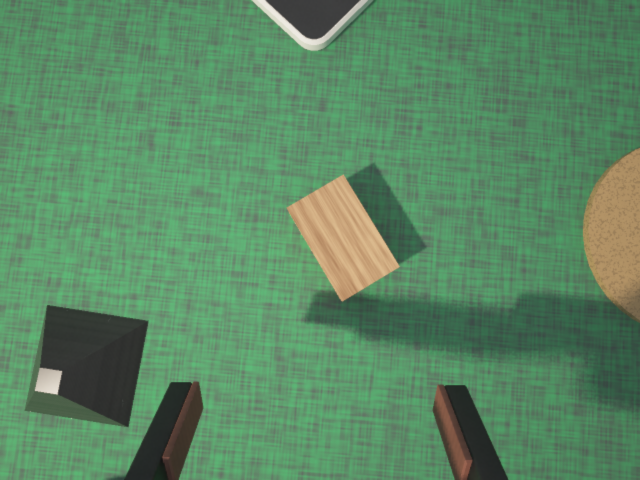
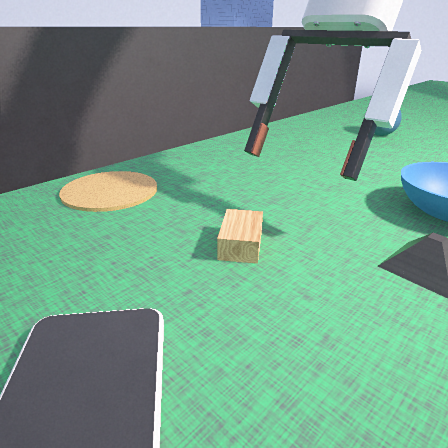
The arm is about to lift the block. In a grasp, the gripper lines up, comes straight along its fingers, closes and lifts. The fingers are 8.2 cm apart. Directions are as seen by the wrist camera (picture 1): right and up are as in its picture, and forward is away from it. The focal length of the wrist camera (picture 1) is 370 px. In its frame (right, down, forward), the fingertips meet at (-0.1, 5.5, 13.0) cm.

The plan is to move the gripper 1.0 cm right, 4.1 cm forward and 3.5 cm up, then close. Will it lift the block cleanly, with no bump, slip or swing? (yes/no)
no

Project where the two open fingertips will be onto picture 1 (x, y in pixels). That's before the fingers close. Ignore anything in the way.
(252, 280) and (428, 282)

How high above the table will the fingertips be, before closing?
1.6 cm

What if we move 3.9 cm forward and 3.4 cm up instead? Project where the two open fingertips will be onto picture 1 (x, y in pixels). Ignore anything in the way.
(229, 284) and (408, 286)

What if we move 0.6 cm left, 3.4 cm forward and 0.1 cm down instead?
(212, 363) and (396, 365)

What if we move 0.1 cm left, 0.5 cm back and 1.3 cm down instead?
(194, 437) and (435, 440)

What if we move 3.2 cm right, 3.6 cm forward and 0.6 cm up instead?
(298, 347) and (480, 349)
